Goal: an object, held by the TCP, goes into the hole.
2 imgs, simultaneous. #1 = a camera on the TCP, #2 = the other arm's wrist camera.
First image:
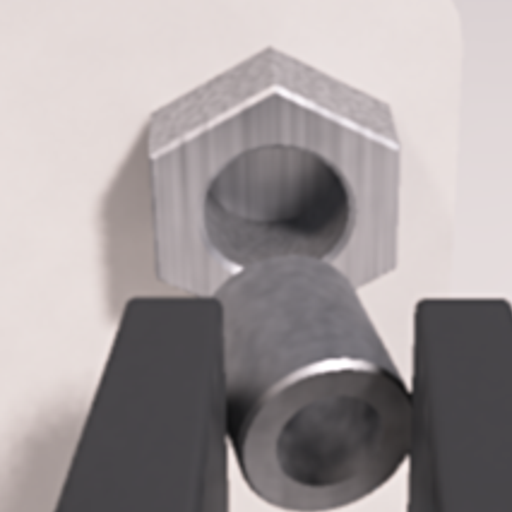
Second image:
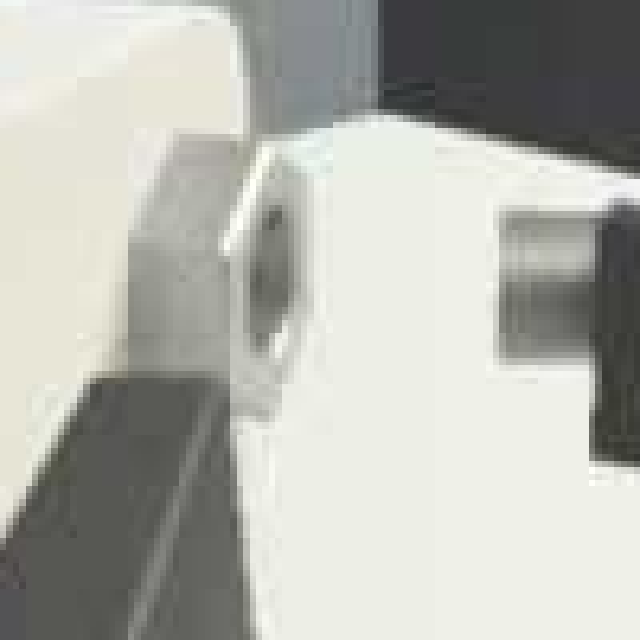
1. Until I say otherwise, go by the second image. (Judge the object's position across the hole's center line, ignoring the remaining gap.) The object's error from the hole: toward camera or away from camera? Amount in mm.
Toward camera, 1.5 mm.
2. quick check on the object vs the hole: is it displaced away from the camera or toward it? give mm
toward the camera, 1.5 mm
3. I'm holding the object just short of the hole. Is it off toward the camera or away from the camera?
It's off toward the camera.
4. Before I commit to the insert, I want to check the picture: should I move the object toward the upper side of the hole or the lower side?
Move it toward the lower side in the picture.
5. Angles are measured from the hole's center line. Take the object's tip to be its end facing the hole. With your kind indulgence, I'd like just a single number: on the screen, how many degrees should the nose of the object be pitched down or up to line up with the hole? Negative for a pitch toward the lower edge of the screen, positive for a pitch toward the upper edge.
+4°
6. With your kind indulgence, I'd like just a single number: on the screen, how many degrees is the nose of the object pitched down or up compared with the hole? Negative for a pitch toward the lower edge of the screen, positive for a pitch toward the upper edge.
-4°
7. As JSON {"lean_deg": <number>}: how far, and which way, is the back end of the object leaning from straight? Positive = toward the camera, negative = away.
{"lean_deg": -10}
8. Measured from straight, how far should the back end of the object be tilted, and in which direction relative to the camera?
10°, toward the camera
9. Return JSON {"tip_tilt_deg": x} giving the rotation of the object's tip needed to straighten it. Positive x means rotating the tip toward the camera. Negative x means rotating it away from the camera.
{"tip_tilt_deg": -10}
